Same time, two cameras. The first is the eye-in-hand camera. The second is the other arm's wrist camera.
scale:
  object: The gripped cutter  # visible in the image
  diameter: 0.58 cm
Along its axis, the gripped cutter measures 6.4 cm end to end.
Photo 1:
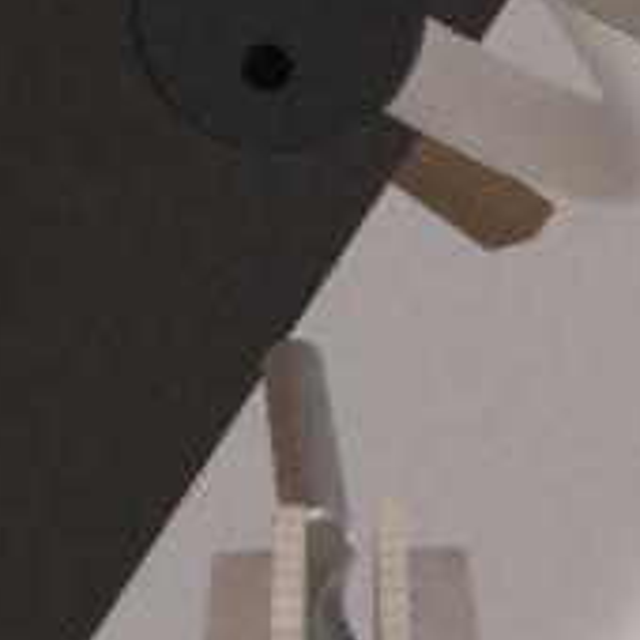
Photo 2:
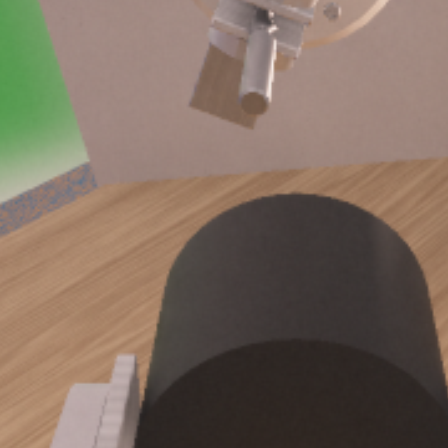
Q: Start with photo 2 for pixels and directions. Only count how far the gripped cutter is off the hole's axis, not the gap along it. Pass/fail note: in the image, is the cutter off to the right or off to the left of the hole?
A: Off to the left
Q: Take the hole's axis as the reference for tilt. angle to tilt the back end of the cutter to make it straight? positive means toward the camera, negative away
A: -5°
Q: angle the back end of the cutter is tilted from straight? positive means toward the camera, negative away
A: +5°
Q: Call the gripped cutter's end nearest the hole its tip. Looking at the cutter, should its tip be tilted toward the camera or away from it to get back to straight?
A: toward
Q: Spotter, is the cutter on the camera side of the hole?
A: Yes
